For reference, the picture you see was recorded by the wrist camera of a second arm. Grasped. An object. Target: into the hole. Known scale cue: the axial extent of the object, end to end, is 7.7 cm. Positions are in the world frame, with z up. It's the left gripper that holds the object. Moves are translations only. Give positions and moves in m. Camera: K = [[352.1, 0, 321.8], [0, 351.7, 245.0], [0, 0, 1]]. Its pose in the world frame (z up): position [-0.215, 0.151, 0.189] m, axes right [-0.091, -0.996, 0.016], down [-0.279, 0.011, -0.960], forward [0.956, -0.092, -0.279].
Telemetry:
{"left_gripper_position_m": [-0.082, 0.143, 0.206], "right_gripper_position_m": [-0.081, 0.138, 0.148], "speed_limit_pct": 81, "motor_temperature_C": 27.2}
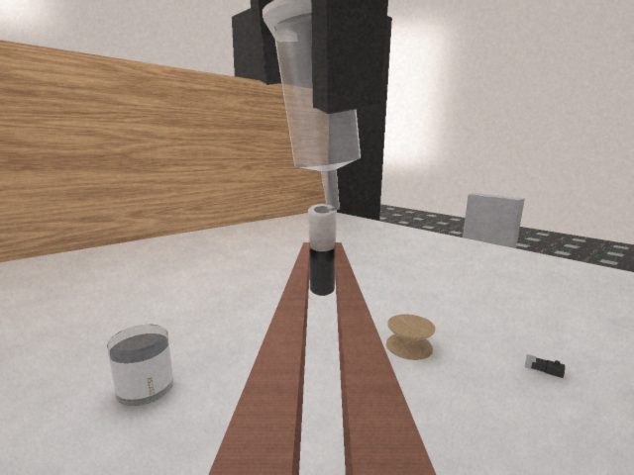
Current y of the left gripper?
0.143
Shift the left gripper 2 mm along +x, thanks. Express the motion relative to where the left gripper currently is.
[0.002, 0.000, 0.000]
